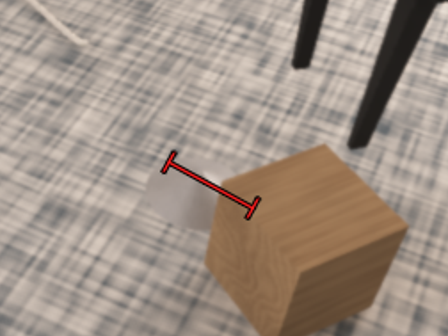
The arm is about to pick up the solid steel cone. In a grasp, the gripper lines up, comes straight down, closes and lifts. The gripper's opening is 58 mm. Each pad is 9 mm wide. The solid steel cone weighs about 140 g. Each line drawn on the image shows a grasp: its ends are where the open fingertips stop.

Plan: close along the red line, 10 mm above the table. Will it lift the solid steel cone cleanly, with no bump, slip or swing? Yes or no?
No
